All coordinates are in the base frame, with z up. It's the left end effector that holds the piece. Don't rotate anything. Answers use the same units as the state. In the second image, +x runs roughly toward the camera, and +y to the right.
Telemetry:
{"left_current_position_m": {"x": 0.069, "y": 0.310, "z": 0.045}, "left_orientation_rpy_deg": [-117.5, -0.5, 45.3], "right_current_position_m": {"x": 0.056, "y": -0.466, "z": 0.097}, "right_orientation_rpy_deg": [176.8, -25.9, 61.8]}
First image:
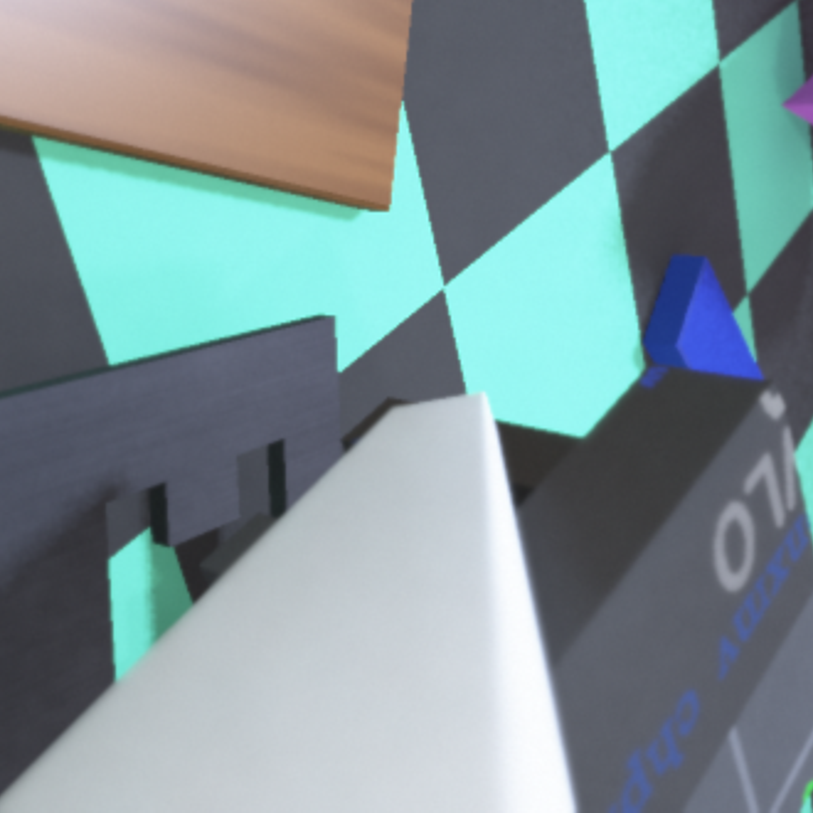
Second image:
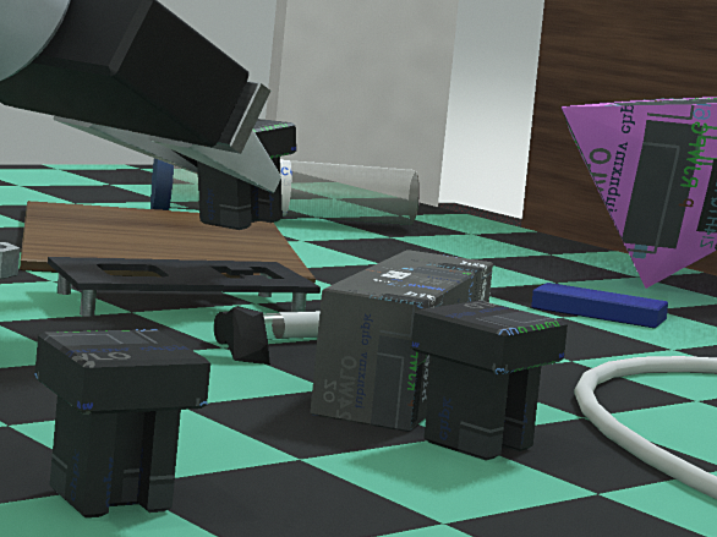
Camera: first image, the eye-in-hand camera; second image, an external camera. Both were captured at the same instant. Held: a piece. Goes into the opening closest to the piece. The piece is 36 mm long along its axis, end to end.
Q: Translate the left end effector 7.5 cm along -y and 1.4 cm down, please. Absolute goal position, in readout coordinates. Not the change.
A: {"x": 0.069, "y": 0.235, "z": 0.031}
